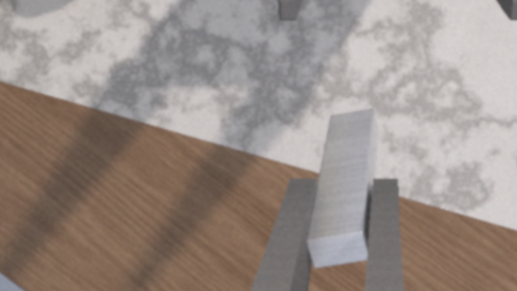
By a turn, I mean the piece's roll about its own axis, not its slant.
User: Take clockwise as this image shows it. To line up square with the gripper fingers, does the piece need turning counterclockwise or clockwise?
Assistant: Clockwise
